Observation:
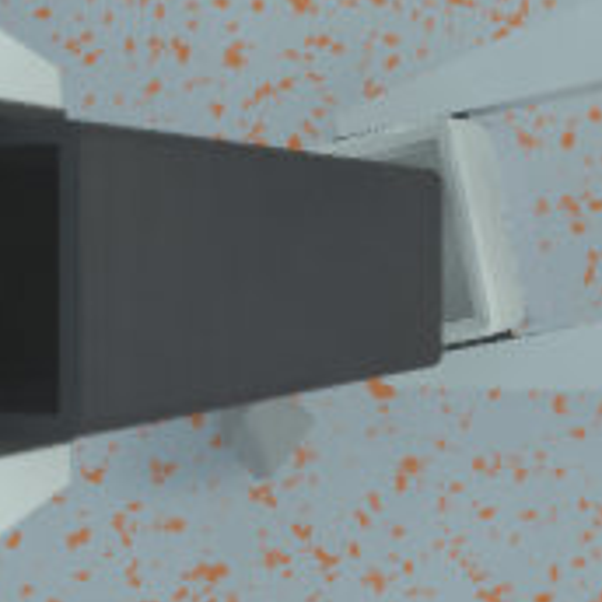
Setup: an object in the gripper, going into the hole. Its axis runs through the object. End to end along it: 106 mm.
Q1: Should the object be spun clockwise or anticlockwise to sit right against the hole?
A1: anticlockwise
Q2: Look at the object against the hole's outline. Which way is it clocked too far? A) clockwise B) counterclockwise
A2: A
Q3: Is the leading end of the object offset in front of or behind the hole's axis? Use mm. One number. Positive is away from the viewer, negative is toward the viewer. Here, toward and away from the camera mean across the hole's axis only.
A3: -5
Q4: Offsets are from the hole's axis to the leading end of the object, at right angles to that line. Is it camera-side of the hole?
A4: Yes.
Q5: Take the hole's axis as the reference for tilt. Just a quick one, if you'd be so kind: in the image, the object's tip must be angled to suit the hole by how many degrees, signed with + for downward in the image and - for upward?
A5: -2°
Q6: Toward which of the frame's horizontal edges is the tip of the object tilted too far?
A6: Toward the bottom edge
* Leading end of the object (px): [349, 267]
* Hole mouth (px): [367, 246]
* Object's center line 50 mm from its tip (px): [204, 271]
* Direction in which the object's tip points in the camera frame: [0.44, 0.00, 0.90]
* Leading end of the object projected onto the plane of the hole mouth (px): [399, 261]
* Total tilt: 2 degrees
